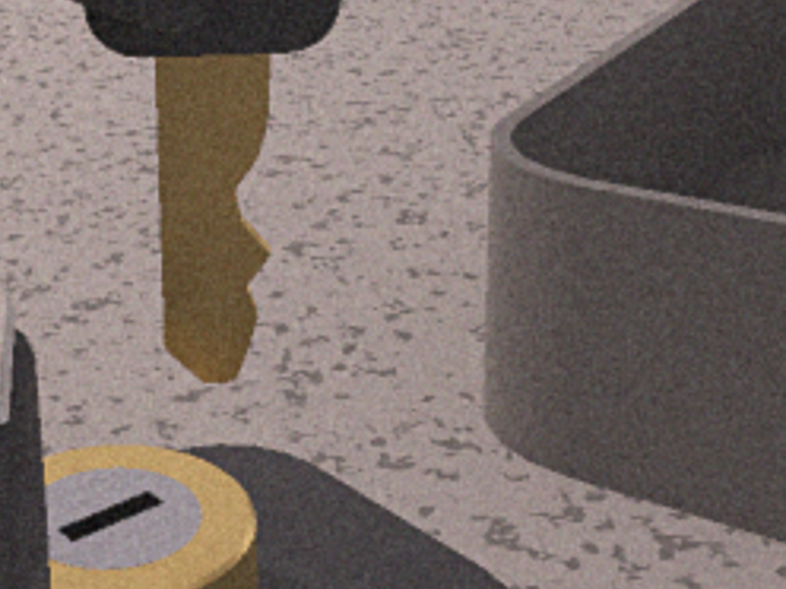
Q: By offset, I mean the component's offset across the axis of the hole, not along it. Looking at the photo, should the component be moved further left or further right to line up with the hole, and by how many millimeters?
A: Further left, 9.3 mm

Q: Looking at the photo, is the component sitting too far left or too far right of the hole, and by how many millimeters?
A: Too far right, 9.3 mm

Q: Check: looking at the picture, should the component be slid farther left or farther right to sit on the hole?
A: Farther left

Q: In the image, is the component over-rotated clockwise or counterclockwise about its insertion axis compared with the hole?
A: clockwise

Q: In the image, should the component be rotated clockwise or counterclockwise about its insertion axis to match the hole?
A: counterclockwise

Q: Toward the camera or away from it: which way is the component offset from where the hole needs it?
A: Away

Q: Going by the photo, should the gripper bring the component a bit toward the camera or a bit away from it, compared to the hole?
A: A bit toward the camera, 4.5 mm.

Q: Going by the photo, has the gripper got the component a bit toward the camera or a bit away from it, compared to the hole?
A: A bit away from the camera, 4.5 mm.
